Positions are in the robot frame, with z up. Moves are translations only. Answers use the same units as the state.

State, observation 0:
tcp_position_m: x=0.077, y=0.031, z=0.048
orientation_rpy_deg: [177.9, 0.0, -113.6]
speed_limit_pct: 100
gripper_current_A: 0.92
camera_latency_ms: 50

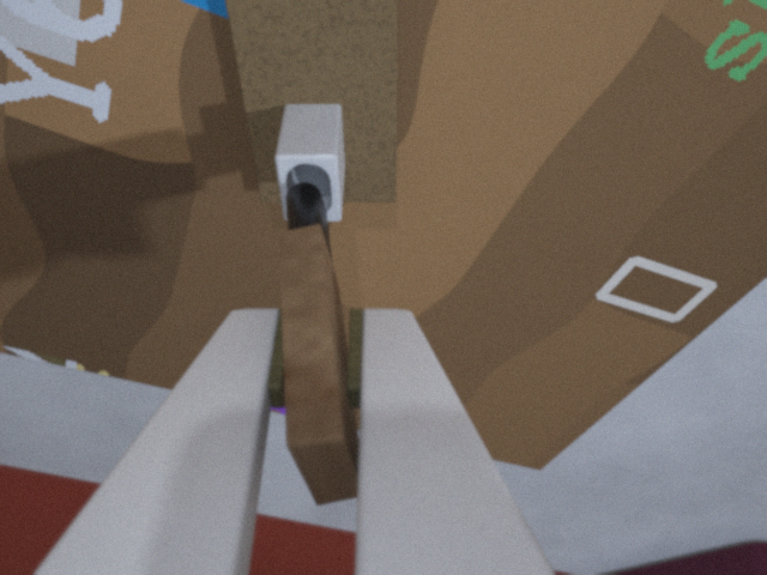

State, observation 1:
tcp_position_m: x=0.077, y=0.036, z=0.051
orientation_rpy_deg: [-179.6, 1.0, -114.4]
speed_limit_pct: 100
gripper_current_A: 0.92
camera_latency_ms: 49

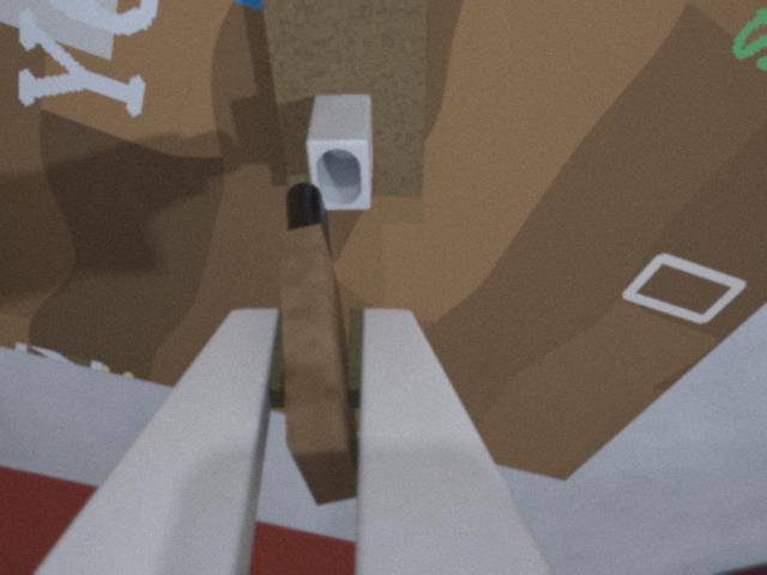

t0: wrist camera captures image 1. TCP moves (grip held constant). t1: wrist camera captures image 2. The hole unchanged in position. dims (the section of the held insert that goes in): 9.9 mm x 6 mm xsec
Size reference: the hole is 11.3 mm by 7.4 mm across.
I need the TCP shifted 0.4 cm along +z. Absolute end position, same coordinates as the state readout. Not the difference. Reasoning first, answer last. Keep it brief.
Now at x=0.077, y=0.036, z=0.051
Move by x=0.000, y=0.000, z=0.004
x: 0.077 + 0.000 = 0.077
y: 0.036 + 0.000 = 0.036
z: 0.051 + 0.004 = 0.055
So: x=0.077, y=0.036, z=0.055

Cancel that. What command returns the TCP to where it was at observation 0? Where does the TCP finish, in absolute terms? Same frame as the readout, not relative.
x=0.077, y=0.031, z=0.048
